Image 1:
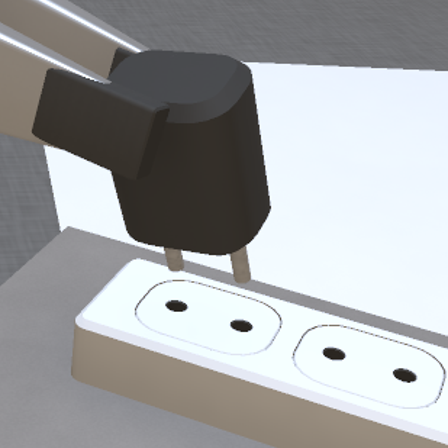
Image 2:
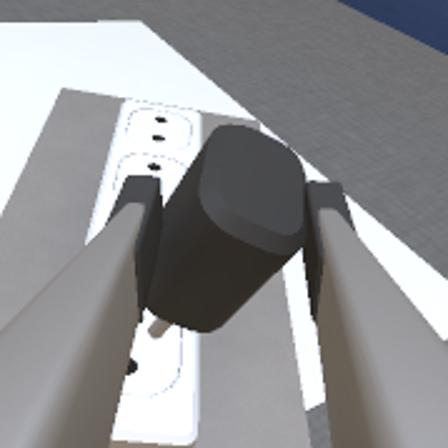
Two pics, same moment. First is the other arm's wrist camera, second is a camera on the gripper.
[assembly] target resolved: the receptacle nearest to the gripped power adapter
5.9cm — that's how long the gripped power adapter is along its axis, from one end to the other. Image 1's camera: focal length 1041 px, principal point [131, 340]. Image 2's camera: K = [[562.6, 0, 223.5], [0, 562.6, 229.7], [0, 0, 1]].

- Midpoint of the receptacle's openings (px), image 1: [208, 315]
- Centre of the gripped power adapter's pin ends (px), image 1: [209, 273]
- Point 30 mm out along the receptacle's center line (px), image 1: [224, 218]
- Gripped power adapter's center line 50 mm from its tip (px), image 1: [175, 108]
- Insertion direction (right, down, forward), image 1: [-0.10, 0.83, 0.55]
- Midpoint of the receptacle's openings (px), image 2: [130, 340]
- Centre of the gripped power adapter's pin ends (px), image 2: [160, 304]
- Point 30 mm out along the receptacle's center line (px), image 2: [141, 268]
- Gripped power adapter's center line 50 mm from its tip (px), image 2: [244, 200]
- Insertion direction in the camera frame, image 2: [-0.19, 0.77, 0.60]
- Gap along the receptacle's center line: 17 mm
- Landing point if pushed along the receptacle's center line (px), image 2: [154, 342]
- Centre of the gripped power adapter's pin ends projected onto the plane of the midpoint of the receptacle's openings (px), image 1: [200, 327]
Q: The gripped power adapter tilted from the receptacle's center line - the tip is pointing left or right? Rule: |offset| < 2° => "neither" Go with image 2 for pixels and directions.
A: Left
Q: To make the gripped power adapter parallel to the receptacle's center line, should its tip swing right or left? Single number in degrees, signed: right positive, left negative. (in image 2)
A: 16
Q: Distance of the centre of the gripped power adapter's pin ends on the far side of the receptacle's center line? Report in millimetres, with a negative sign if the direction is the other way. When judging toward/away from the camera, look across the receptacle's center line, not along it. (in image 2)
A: 0
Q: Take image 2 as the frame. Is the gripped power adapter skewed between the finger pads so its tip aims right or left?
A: Left
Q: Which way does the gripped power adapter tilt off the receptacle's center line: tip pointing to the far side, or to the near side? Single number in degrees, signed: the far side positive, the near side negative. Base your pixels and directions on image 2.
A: 12
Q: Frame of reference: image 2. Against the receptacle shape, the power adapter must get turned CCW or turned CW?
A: CCW
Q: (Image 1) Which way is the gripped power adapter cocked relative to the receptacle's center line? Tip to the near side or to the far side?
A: Far side
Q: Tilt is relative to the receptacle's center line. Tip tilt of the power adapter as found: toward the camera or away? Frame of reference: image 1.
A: As found, the tip is tilted 13° away from the camera.
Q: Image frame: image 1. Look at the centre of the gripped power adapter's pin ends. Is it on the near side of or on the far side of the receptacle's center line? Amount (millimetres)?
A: Near side, 7 mm
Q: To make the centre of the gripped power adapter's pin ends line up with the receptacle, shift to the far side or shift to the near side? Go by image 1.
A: Far side
